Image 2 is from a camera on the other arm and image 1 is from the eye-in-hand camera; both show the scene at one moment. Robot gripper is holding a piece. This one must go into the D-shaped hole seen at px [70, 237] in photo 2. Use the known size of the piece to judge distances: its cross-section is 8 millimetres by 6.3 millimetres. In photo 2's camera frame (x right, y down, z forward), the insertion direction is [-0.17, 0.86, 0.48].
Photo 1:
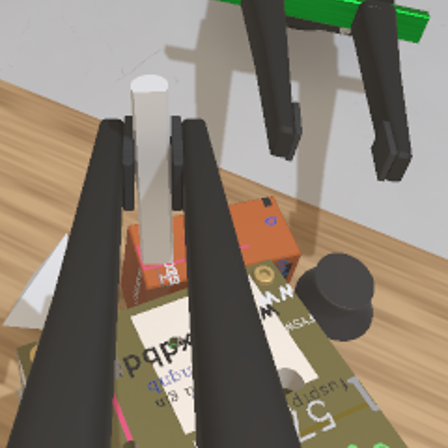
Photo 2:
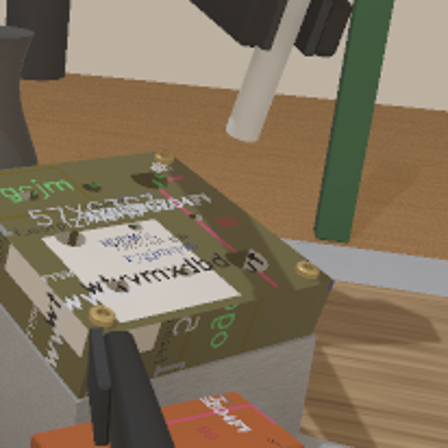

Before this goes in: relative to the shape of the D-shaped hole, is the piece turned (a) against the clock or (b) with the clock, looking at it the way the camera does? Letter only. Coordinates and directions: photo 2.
b
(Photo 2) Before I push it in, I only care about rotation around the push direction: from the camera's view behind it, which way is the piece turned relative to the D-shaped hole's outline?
Clockwise
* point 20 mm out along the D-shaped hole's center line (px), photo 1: (294, 331)
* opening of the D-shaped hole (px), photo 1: (287, 383)
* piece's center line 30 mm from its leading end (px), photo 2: (284, 19)
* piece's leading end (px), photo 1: (157, 256)
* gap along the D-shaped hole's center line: 38.6 mm
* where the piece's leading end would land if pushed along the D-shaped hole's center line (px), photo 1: (156, 360)
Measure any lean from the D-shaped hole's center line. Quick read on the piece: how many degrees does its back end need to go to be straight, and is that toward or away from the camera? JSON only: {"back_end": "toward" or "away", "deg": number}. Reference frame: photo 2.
{"back_end": "toward", "deg": 1.9}
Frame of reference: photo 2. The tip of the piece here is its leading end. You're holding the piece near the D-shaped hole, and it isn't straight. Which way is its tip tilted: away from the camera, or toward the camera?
toward
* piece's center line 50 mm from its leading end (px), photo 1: (149, 89)
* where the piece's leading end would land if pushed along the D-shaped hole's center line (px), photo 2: (198, 261)
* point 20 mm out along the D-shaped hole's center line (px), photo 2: (86, 172)
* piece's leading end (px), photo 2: (241, 134)
